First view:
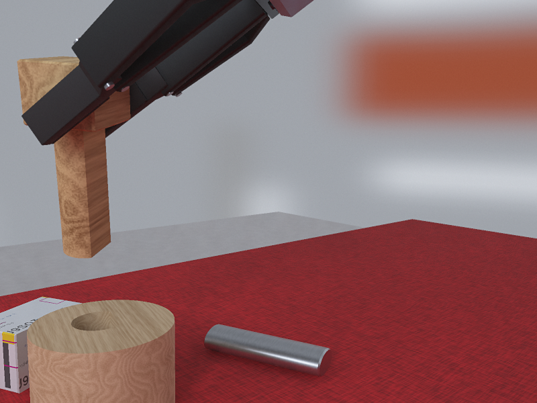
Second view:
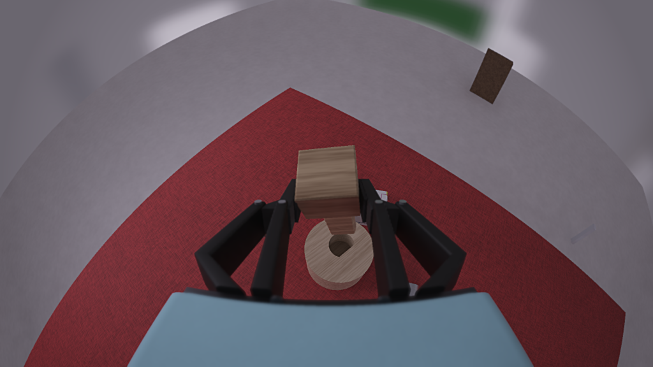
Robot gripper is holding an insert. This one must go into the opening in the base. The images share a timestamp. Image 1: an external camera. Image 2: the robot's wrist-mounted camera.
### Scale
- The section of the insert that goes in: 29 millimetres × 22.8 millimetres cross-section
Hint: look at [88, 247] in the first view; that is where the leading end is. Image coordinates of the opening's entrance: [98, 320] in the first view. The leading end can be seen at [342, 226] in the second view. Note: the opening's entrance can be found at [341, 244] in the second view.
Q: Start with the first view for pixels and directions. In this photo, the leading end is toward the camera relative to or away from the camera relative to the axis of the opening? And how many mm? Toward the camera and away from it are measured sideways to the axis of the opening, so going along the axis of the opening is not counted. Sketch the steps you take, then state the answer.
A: The first view: leading end at [88, 247], opening at [98, 320]
The second view: leading end at [342, 226], opening at [341, 244]
Let g be the gap along the axis, d the offset away from the first view's camera, and s the offset to the right in the first view
s ≈ -4.5 mm
In the first view it looks 43.6 mm out along the axis: 0.94 g + 0.35 d = 43.6
In the second view it looks -3.4 mm across the axis (right is positive): 0.72 d + 0.69 s = -3.4
Solving: g = 46.5 mm, d = -0.4 mm
Final answer: toward, 0.4 mm

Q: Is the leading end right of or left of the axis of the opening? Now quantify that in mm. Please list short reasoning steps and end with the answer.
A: Leading end at [88, 247], opening at [98, 320]
Gap along the axis ≈ 46.7 mm
Pushed straight in, it lands at [91, 321]
Its miss has a component of 7.6 px left
Scale that way ≈ 1.71 px/mm
Offset = 7.6 / 1.71 = 4.4 mm
Final answer: left, 4.4 mm

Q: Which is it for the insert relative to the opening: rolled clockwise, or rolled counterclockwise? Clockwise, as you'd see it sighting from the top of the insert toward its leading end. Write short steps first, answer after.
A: Across its leading end, its midline runs from [71, 245] to [106, 250]
Matched to the opening, that would run from [69, 251] to [108, 244]
So it's rolled about 41° clockwise
Final answer: clockwise

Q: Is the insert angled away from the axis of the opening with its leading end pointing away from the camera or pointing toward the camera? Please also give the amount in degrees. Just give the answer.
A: away, 11°

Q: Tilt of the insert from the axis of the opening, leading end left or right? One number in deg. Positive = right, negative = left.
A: 2

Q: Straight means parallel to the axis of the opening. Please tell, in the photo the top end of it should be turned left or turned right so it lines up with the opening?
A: right
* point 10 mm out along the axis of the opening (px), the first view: [98, 305]
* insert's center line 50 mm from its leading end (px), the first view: [83, 168]
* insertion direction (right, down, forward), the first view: [-0.02, 0.99, 0.14]
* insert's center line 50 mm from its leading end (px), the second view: [337, 207]
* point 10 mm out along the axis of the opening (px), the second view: [342, 242]
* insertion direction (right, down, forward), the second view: [-0.04, 0.56, 0.83]
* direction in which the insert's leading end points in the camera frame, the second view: [0.15, 0.49, 0.86]
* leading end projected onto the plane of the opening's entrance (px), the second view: [339, 242]
